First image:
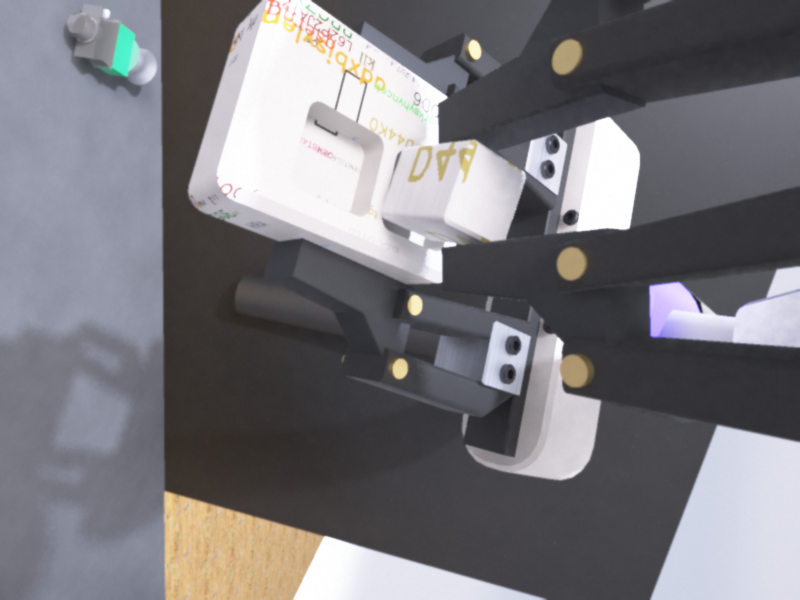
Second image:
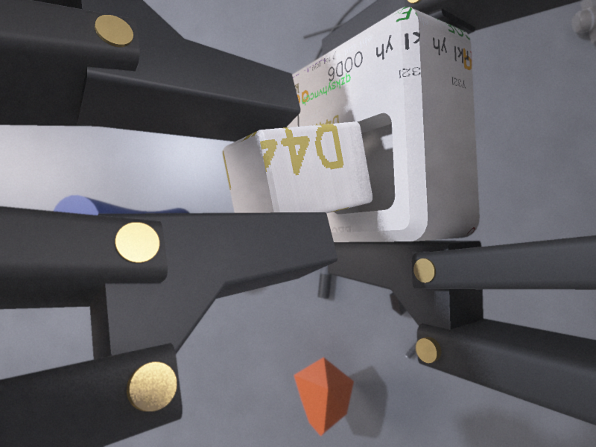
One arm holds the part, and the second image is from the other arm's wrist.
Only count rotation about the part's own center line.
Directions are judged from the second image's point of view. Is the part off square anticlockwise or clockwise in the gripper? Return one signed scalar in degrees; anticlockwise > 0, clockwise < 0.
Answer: -18

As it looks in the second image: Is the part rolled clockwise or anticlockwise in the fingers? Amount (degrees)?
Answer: 18° clockwise

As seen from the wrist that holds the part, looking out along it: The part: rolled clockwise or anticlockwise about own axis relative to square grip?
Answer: clockwise

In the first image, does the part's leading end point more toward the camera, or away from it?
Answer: away
